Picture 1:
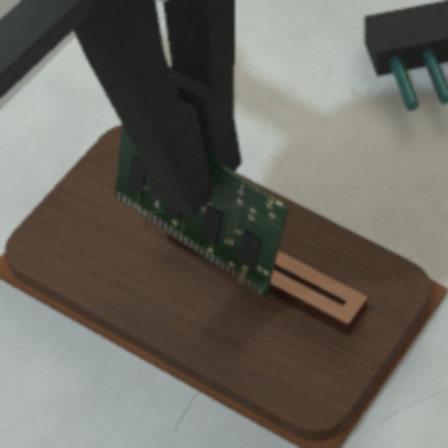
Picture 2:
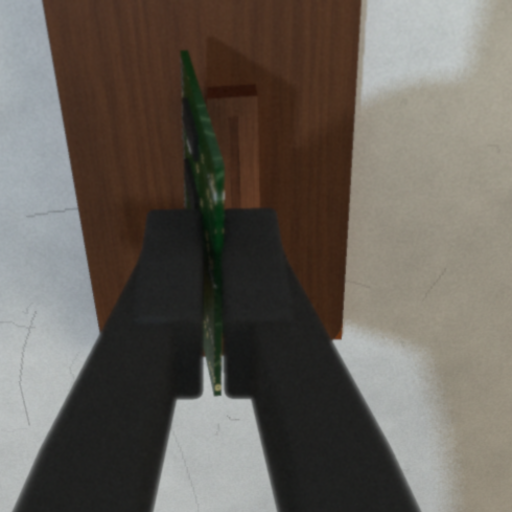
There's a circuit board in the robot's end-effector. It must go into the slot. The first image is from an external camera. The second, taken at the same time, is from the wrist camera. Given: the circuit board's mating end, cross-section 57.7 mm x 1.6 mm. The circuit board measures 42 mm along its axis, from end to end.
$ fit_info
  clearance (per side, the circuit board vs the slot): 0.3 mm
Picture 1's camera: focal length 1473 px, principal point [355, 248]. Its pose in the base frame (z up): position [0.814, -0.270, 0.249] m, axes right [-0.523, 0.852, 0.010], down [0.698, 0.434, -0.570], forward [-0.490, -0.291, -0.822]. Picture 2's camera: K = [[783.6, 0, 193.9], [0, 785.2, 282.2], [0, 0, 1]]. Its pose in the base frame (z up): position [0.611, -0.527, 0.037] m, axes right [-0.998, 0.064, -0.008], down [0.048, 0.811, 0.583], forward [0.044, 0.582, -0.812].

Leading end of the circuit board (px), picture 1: [189, 245]
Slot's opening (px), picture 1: [265, 261]
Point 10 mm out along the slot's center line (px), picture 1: [263, 243]
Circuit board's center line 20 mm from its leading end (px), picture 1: [197, 204]
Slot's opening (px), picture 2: [237, 227]
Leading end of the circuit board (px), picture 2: [186, 170]
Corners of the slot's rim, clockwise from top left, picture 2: [227, 117], [238, 117], [244, 319], [236, 319]
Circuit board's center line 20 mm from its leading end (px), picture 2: [200, 224]
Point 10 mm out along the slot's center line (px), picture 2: [238, 249]
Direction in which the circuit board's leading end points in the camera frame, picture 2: [-0.15, -0.66, 0.73]
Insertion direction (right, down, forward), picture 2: [0.01, -0.58, 0.81]
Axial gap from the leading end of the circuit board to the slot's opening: 6.9 mm
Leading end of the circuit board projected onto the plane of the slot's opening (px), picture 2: [187, 156]
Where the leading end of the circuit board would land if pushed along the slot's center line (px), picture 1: [191, 258]
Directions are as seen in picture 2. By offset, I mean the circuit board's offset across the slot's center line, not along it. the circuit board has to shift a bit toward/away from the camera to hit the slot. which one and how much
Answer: away, 19.6 mm
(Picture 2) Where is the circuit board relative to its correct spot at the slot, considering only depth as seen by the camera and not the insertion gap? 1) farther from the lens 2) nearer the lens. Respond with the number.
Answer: 2
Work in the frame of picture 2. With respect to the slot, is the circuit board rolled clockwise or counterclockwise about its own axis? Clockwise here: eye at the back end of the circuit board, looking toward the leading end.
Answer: Clockwise
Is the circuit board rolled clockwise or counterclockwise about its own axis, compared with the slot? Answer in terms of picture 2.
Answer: Clockwise
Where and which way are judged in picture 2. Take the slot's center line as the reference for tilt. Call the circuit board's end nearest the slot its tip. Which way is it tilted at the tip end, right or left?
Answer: left
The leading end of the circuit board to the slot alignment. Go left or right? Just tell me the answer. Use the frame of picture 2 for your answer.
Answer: Right
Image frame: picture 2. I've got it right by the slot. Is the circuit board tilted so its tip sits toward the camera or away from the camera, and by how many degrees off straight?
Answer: Tip toward the camera, 7°
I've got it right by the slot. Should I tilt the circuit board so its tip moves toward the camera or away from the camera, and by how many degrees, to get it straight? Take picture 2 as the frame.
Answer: Tip away from the camera, 7°
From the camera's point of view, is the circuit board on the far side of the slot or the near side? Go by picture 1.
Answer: The far side
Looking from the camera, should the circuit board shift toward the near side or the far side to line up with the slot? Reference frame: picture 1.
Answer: Near side
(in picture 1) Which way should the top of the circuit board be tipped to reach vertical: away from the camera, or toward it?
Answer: toward
